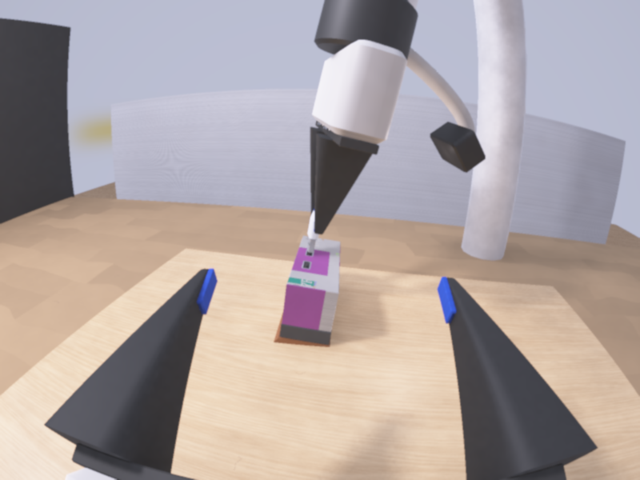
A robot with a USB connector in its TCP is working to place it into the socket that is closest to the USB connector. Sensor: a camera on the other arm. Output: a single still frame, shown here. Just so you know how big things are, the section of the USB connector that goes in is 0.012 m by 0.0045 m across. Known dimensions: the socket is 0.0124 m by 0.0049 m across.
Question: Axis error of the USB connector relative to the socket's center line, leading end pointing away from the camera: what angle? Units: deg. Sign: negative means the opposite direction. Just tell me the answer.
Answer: -4
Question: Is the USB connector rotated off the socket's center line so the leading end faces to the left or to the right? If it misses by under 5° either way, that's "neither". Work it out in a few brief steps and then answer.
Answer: Leading end at [310, 250]
10 mm back along its center line: [312, 239]
If it were straight, that would be at [311, 239]
The difference has a component of 0.5 px to the right
At about 1.21 px/mm, that's 0.5 / 1.21 = 0.4 mm
Its rear end leans asin(0.4 / 10) = 2° that way, so its leading end points to the left
Answer: neither
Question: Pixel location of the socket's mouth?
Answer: [309, 252]
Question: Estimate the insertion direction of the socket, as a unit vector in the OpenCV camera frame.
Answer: [-0.15, 0.92, 0.36]
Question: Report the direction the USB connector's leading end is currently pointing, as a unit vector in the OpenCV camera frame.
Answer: [-0.19, 0.94, 0.29]
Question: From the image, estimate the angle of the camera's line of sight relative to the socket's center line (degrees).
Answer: 67°
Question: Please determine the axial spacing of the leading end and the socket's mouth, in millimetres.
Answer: 2.3 mm
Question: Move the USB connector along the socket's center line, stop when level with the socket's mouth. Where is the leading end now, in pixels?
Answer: [309, 252]
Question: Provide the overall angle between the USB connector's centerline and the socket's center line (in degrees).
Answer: 5°
